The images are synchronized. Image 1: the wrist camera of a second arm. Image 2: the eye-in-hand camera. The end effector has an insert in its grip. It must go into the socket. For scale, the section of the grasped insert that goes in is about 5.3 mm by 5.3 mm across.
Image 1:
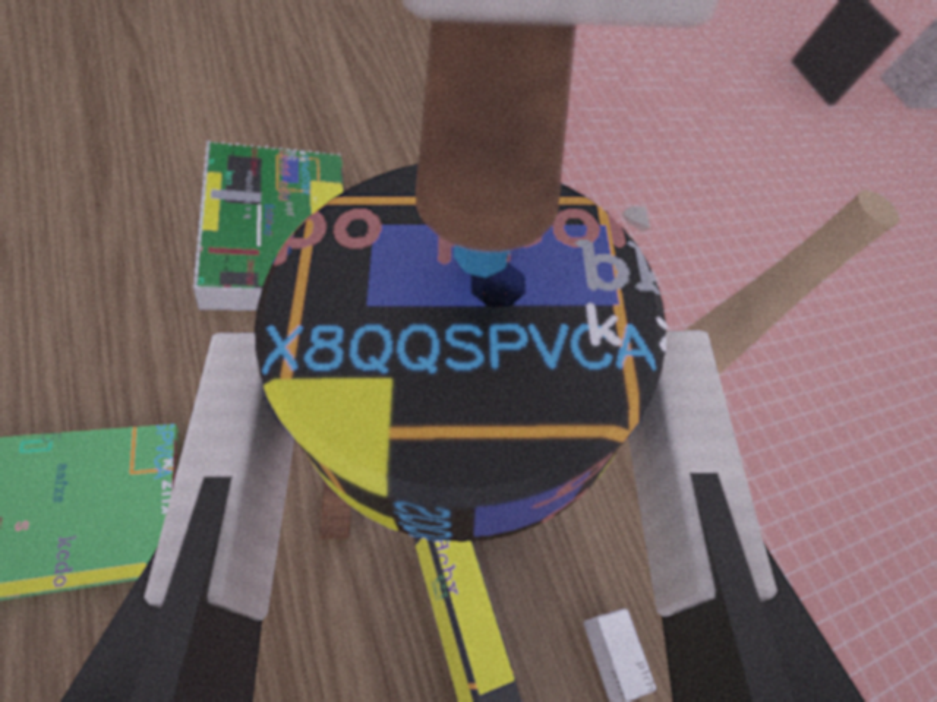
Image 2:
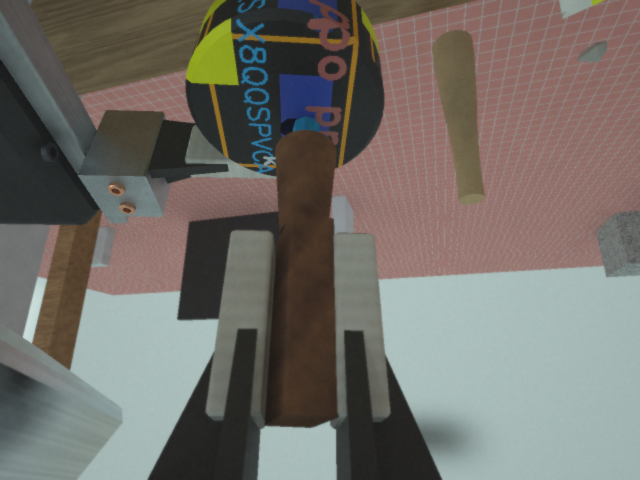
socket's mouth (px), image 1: [498, 284]
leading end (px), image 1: [481, 256]
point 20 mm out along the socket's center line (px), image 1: [513, 117]
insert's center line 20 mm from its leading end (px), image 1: [498, 77]
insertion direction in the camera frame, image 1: [-0.01, 0.48, 0.87]
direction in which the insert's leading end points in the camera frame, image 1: [-0.04, 0.50, 0.87]
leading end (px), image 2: [306, 126]
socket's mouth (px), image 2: [293, 128]
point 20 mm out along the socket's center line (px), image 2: [287, 199]
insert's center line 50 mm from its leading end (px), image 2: [300, 360]
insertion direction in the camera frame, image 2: [0.01, -0.83, 0.55]
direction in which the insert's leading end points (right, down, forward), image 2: [0.00, -0.85, 0.52]
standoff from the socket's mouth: 0.9 mm
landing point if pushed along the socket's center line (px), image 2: [306, 123]
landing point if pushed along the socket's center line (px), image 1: [481, 261]
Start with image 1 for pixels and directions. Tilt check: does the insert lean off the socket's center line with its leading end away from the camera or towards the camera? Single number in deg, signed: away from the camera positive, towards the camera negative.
-1
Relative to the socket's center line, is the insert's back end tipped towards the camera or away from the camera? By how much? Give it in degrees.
away, 1 deg
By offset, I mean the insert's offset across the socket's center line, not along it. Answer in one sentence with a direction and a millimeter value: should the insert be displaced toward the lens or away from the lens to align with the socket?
It should be displaced 2.8 mm toward the lens.
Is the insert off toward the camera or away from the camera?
away from the camera
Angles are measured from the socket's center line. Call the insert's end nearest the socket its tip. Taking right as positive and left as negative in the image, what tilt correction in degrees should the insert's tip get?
2°
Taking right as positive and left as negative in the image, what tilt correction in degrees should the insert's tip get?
2°
